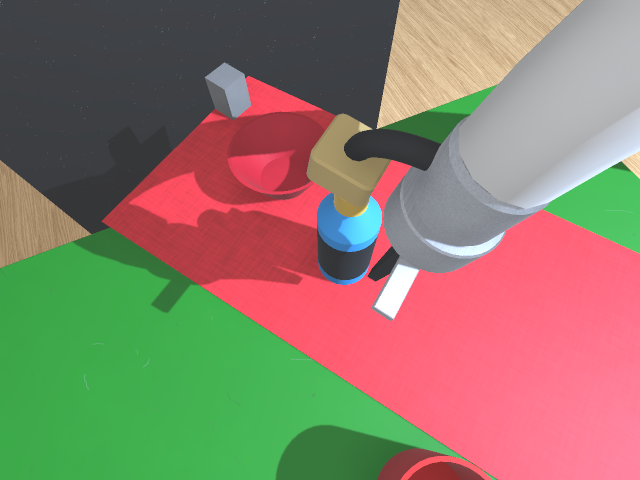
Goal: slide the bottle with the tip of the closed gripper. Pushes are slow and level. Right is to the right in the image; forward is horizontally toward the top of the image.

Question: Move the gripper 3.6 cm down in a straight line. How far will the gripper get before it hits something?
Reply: All the way

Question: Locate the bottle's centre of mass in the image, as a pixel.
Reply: [346, 236]
